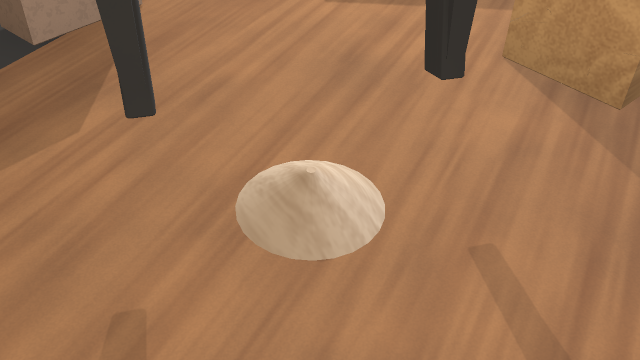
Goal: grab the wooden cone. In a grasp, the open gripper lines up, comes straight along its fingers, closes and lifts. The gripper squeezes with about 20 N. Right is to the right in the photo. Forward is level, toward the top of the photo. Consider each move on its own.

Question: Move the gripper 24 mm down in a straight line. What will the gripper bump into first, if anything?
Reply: Nothing

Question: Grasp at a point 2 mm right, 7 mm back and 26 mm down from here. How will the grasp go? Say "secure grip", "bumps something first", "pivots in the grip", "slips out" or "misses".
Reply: slips out

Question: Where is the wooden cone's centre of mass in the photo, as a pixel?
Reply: (310, 196)

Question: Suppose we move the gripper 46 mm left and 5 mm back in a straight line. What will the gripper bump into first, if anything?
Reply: Nothing
